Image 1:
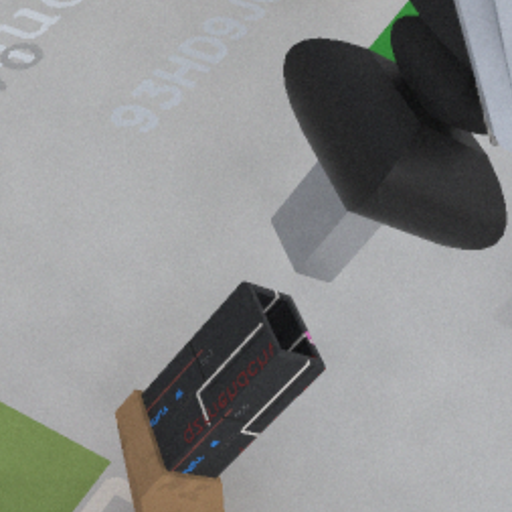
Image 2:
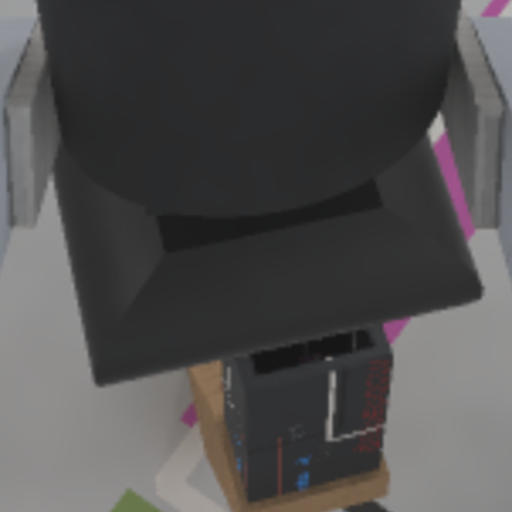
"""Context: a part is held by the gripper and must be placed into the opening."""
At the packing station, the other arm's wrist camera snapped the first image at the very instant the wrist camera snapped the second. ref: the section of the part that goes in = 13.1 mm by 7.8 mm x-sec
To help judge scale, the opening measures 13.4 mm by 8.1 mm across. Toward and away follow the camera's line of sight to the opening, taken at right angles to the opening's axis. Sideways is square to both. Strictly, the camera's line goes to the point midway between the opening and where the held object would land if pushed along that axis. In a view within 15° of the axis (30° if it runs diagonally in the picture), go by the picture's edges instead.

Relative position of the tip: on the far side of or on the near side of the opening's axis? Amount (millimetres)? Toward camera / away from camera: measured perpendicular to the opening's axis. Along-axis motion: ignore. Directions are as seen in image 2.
4 mm to the near side

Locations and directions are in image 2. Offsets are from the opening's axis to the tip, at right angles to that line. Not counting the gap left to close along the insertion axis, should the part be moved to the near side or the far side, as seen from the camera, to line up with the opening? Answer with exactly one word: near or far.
far

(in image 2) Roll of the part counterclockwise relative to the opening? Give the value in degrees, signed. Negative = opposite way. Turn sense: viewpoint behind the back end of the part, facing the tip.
-2

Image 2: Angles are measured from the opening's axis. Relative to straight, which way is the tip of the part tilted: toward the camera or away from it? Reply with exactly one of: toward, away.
away

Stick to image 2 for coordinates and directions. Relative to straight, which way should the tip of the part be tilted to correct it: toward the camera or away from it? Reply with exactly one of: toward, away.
toward

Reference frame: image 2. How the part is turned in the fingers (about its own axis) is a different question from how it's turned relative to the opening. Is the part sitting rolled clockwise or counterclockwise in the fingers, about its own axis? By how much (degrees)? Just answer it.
14 degrees counterclockwise

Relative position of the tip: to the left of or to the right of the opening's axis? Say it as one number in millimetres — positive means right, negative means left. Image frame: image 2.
-5

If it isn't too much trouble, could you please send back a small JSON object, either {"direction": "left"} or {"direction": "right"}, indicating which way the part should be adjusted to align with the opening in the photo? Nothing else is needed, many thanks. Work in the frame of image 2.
{"direction": "right"}
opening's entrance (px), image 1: (285, 322)
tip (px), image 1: (299, 251)
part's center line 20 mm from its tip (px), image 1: (372, 165)
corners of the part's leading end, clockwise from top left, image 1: (270, 221), (302, 232), (327, 282), (295, 272)
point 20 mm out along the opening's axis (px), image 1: (360, 242)
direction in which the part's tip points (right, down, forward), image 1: [-0.56, 0.69, 0.46]
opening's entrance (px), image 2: (305, 327)
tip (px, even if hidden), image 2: (254, 317)
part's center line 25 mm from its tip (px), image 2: (254, 203)
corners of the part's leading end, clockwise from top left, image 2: (189, 299), (302, 274), (320, 336), (204, 362)
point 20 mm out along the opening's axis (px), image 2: (308, 237)
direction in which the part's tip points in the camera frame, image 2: [0.00, 0.57, 0.82]
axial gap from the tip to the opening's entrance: 10 mm
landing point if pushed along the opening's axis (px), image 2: (255, 361)
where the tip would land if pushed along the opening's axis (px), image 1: (262, 292)
